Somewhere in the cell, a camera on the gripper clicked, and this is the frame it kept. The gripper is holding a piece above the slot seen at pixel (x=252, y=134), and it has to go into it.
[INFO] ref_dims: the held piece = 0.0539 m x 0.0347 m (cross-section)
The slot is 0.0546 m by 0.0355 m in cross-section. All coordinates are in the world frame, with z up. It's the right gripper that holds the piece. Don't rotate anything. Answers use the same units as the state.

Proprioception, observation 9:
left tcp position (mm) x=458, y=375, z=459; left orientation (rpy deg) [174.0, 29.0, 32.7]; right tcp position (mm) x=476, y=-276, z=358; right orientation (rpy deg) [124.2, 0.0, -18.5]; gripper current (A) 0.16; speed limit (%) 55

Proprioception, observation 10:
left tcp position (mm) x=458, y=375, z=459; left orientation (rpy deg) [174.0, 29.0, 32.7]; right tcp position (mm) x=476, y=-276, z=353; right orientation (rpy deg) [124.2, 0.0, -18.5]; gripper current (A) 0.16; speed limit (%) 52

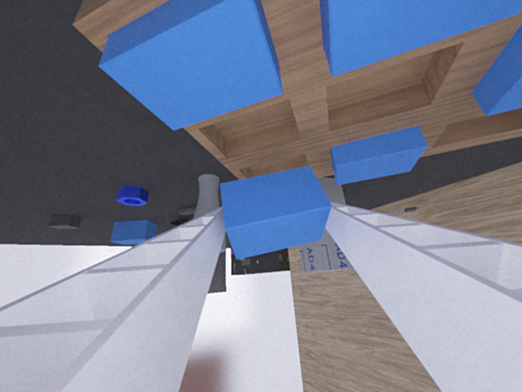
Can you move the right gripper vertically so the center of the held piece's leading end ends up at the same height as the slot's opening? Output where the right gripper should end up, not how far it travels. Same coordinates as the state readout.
x=476, y=-276, z=321
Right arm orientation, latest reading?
[124.2, 0.0, -18.5]
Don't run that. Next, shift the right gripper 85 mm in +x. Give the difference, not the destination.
x=85, y=0, z=0
